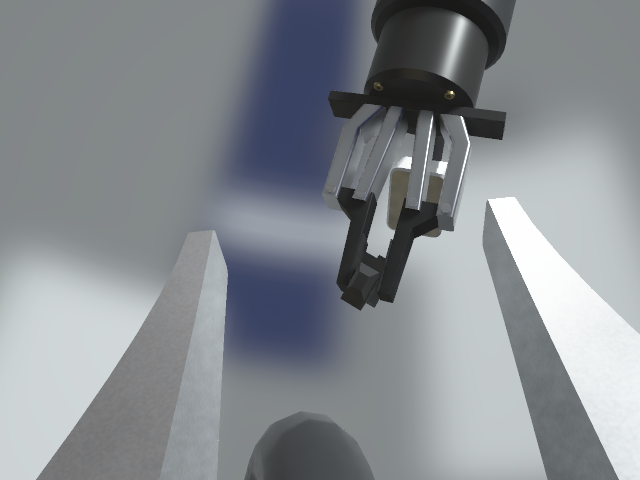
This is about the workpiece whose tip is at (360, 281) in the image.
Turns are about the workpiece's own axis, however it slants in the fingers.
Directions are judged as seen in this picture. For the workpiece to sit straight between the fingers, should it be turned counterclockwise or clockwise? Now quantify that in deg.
Counterclockwise, 18°

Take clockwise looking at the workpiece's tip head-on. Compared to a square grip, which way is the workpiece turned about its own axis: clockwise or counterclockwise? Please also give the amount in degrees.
Clockwise, 18°

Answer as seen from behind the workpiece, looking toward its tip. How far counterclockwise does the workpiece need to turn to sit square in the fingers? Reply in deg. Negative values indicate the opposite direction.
-18

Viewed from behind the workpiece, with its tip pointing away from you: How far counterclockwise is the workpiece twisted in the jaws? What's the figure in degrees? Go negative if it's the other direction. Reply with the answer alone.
18
